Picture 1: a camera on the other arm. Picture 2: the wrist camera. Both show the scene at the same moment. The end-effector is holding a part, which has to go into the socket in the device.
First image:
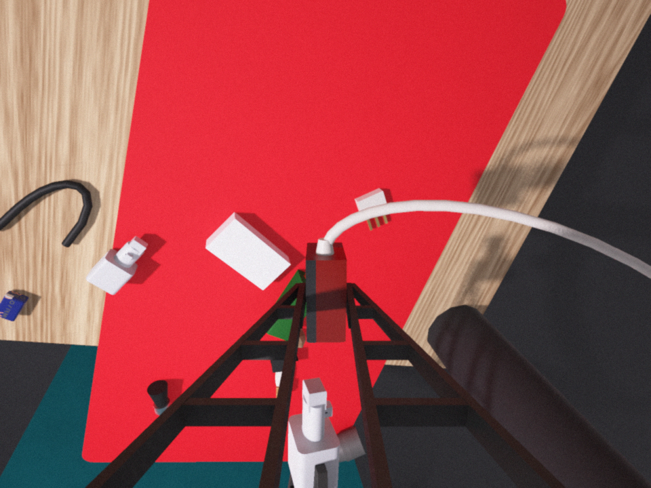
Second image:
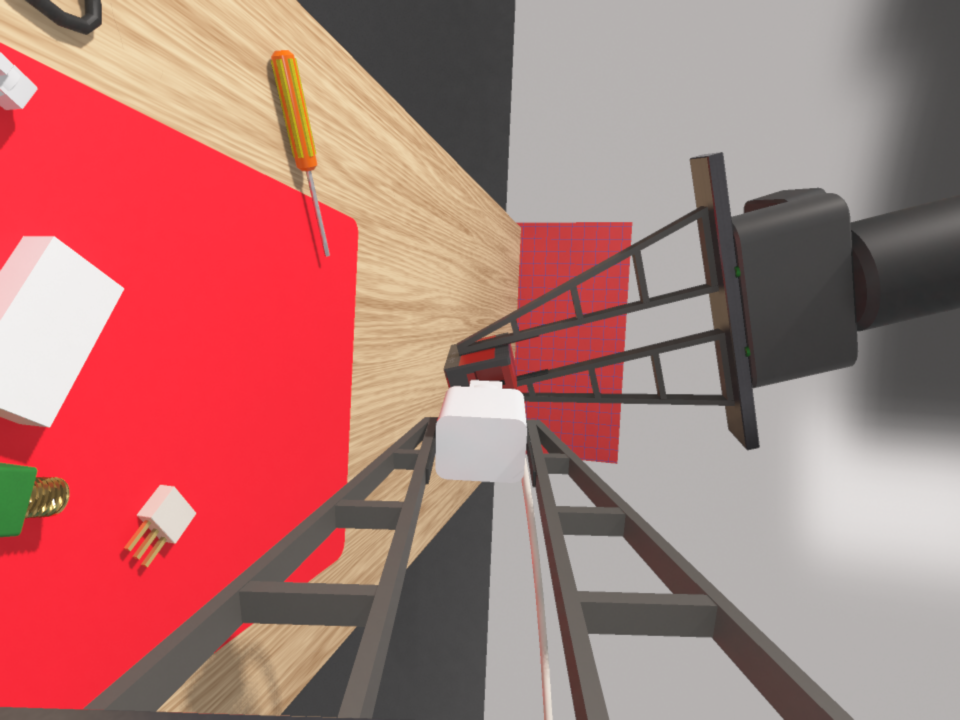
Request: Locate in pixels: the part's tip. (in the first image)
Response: (314, 385)
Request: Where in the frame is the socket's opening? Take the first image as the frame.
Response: (325, 332)
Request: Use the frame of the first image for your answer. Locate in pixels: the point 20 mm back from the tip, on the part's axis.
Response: (313, 422)
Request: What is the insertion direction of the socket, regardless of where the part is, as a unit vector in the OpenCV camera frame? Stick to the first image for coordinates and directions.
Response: [0.00, -0.97, -0.25]
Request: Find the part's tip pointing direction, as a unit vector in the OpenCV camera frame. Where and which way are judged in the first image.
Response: [0.03, -0.97, -0.24]
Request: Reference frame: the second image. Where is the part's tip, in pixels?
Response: (485, 391)
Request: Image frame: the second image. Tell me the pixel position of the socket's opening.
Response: (489, 378)
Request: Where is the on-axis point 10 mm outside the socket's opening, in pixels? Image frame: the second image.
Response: (489, 386)
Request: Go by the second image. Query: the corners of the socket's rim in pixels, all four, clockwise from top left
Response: (473, 371), (501, 365), (505, 384), (478, 390)
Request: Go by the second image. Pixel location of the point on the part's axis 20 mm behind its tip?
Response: (484, 411)
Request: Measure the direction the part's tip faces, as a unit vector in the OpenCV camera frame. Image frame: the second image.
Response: [0.04, -0.28, 0.96]
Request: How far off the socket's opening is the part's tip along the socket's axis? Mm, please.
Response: 26.3 mm
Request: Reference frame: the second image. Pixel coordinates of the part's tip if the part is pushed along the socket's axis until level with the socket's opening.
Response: (487, 367)
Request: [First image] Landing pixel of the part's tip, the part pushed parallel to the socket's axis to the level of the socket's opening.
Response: (314, 332)
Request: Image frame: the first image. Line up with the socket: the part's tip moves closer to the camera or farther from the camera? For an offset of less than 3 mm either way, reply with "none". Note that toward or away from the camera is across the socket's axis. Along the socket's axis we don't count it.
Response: none
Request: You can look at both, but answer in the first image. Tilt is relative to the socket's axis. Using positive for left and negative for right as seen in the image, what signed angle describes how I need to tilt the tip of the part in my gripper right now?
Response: 2.0°
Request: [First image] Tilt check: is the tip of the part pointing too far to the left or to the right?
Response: right
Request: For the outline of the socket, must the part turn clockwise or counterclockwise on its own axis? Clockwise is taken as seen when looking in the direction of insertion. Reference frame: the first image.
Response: Counterclockwise
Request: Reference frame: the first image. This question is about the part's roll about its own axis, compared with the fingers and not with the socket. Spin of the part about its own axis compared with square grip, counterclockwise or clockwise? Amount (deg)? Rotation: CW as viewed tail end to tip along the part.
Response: 0.8° clockwise
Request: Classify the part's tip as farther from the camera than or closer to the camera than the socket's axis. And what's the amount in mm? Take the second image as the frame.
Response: 4.7 mm closer
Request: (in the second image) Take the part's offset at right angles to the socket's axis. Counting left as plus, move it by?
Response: -1.1 mm
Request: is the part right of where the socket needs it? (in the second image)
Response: no
